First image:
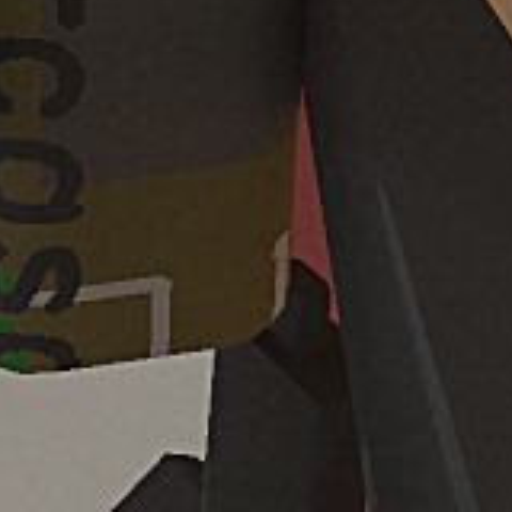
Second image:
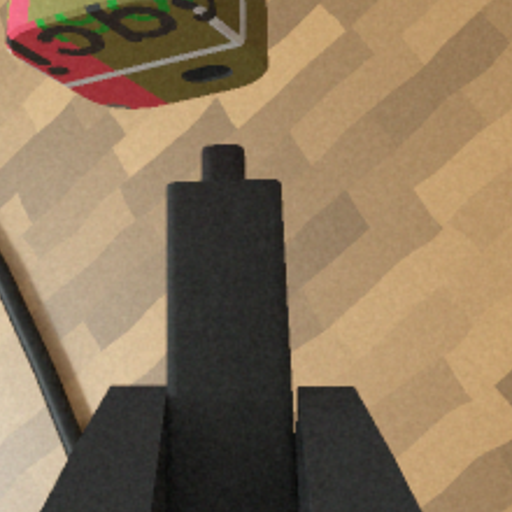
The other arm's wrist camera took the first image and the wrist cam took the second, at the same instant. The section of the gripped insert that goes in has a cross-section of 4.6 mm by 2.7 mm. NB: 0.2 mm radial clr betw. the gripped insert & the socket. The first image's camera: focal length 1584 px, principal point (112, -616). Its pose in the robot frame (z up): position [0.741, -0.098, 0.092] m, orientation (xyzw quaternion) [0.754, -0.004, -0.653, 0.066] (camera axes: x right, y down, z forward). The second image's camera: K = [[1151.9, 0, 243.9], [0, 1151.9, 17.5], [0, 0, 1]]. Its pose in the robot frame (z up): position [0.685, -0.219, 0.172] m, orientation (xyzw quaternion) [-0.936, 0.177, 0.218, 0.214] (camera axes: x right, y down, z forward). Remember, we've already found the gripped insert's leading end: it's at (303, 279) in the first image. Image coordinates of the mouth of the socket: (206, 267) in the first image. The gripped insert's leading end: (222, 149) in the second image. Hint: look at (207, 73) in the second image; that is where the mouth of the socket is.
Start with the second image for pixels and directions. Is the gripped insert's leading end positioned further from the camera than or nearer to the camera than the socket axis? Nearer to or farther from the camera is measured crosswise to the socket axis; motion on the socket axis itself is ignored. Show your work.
The second image: leading end at (222, 149), socket at (207, 73)
The first image: leading end at (303, 279), socket at (206, 267)
Let g be the gap along the axis, d the offset away from the second image's camera, and s the offset to the right in the second image
s ≈ 1.6 mm
In the second image it looks 8.0 mm out along the axis: 0.91 g + 0.41 d = 8.0
In the first image it looks 0.3 mm out along the axis: 0.69 g - 0.51 d + 0.51 s = 0.3
Solving: g = 5.2 mm, d = 8.0 mm
Answer: further
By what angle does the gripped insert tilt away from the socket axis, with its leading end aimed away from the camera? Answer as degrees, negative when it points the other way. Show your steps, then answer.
Leading end at (222, 149)
30 mm back along its center line: (231, 448)
If it were straight, that would be at (224, 451)
The difference has a component of 2.6 px nearer to the camera
At about 1.26 px/mm, that's 2.6 / 1.26 = 2.1 mm
Its rear end leans asin(2.1 / 30) = 4° that way, so its leading end points further from the camera
Answer: 4
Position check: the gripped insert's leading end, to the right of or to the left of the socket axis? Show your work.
Leading end at (222, 149), socket at (207, 73)
Gap along the axis ≈ 5.1 mm
Pushed straight in, it lands at (222, 104)
Its miss has a component of 15.5 px to the right
Scale that way ≈ 9.6 px/mm
Offset = 15.5 / 9.6 = 1.6 mm
Answer: right
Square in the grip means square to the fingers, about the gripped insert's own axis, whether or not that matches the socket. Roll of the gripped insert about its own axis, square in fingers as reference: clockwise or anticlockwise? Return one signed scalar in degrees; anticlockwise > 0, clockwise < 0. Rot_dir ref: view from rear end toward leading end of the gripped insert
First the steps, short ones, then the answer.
Across its leading end, its midline runs from (201, 150) to (244, 148)
Square in the fingers, that would run from (201, 150) to (244, 148)
So it's rolled about 0°
Answer: 0
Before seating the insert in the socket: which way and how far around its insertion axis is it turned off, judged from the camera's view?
clockwise 29°
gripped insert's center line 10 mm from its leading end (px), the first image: (291, 395)
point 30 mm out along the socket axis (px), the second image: (206, 380)
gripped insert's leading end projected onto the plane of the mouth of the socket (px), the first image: (306, 222)
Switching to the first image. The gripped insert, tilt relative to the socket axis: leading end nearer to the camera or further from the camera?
further
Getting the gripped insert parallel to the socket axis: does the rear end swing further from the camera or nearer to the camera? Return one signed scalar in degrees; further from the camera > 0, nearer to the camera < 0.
4
